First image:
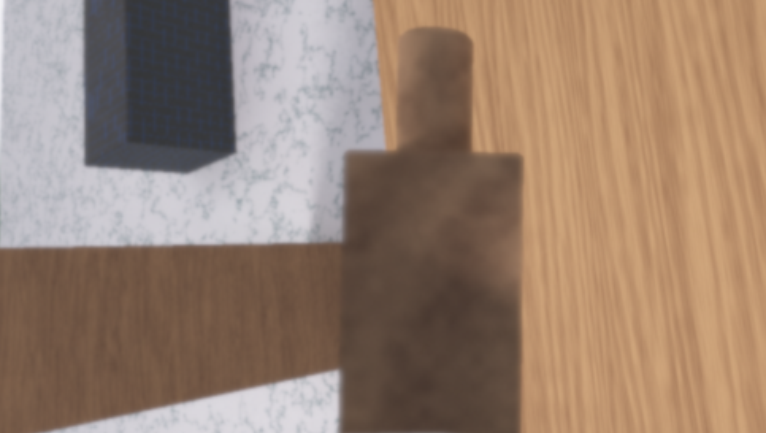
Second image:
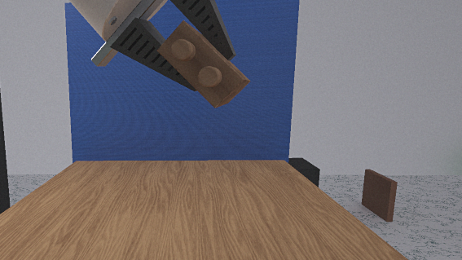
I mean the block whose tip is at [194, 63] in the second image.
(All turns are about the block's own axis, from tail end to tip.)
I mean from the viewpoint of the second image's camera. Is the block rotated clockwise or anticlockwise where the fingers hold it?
anticlockwise

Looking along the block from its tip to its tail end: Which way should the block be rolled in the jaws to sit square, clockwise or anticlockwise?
clockwise

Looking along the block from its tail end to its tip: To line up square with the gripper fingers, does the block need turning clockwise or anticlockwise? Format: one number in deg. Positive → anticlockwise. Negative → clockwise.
3
